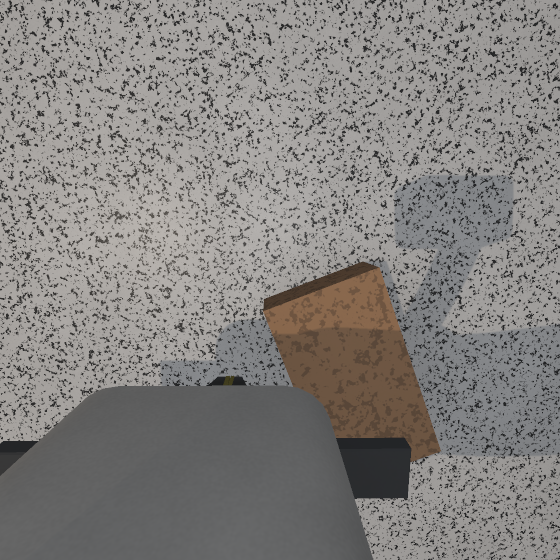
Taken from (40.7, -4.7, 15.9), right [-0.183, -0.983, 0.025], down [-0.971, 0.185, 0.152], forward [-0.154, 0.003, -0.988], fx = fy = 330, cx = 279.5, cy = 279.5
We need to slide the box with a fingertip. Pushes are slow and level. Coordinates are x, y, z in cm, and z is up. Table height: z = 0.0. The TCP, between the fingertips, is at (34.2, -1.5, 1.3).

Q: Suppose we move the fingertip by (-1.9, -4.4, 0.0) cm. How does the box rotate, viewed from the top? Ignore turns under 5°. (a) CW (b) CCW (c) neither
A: b

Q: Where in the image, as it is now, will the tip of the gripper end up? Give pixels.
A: (328, 400)

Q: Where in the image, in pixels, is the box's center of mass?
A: (349, 371)

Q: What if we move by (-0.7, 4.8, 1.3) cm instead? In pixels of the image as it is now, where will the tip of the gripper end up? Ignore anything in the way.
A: (120, 429)
